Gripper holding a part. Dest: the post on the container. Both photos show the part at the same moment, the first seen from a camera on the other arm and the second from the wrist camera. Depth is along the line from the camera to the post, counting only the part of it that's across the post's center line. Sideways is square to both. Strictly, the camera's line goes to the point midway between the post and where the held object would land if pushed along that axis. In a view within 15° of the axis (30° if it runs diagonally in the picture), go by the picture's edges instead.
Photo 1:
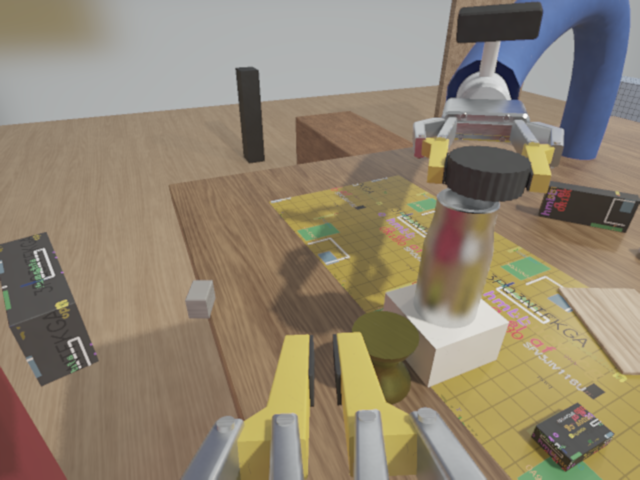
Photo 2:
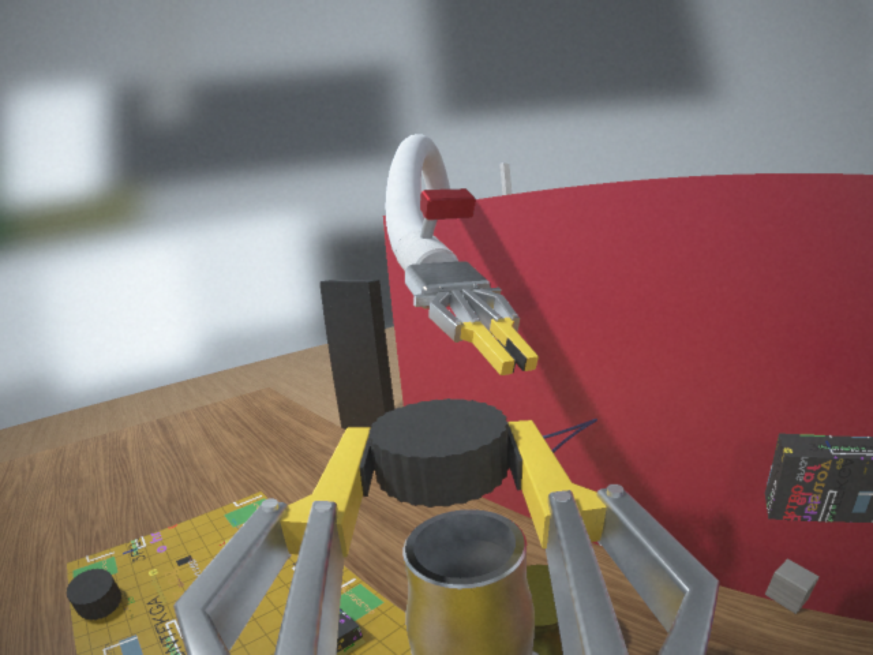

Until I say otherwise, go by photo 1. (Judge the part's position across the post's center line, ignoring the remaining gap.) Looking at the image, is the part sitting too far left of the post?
No
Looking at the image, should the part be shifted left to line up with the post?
Yes
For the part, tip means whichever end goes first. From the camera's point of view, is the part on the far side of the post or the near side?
The near side
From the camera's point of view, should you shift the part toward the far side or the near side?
The far side
